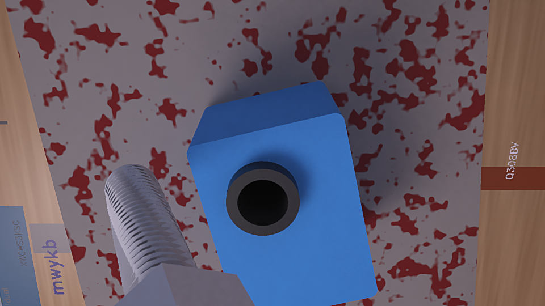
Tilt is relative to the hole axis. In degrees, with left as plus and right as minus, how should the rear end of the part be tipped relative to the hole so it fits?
+19°
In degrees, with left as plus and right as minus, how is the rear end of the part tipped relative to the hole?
-19°
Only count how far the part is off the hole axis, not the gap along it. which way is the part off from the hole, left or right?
left
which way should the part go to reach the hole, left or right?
right
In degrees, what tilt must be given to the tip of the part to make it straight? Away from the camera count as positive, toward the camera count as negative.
-7°
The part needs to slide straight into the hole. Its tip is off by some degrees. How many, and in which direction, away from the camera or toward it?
7 degrees, away from the camera.
